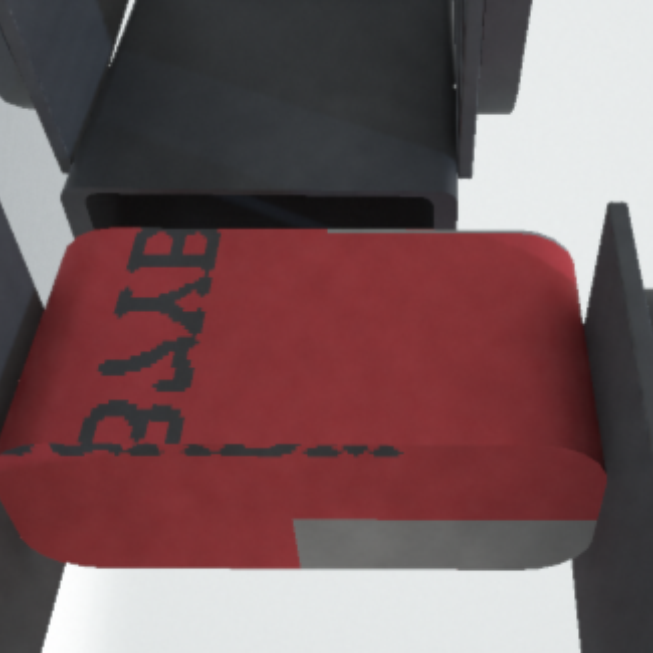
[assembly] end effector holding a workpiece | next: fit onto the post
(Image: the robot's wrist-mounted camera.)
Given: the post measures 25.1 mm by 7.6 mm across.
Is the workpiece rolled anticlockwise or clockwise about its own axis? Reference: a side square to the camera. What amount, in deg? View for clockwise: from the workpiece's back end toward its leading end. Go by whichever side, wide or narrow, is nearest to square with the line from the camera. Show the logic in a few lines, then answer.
Across its leading end, its midline runs from [75, 296] to [568, 298]
Square to the camera, that would run from [70, 277] to [563, 317]
So it's rolled about 7° anticlockwise
Answer: anticlockwise, 7°
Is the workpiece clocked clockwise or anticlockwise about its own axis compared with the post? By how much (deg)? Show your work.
Across its leading end, its midline runs from [75, 296] to [568, 298]
Matched to the post, that would run from [76, 296] to [568, 298]
So it's rolled about 0°
Answer: 0°
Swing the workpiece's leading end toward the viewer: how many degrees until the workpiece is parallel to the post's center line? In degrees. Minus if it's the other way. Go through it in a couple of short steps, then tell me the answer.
Leading end at [322, 297]
10 mm back along its center line: [309, 439]
If it were straight, that would be at [307, 441]
The difference has a component of 1.7 px toward the viewer
At about 9.93 px/mm, that's 1.7 / 9.93 = 0.2 mm
Its back end leans asin(0.2 / 10) = 1° that way, so its leading end points away from the viewer
Answer: 1
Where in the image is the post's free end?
[263, 231]
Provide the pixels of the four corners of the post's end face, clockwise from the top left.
[55, 187], [458, 191], [455, 271], [84, 267]
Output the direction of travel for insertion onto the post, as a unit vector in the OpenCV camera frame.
[0.02, -0.70, 0.71]
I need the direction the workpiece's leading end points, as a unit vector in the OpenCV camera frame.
[0.00, -0.69, 0.72]
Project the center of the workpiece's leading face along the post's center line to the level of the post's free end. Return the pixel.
[328, 235]
